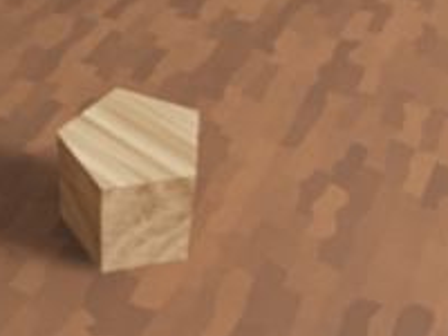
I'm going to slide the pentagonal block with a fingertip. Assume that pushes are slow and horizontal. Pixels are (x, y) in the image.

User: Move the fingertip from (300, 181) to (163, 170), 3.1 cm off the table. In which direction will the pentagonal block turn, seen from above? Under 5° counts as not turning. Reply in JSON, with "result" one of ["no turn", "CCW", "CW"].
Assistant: {"result": "no turn"}

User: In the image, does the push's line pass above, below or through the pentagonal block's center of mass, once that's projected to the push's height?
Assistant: Through it

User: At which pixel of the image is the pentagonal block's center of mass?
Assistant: (132, 181)

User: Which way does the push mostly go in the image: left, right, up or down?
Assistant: left
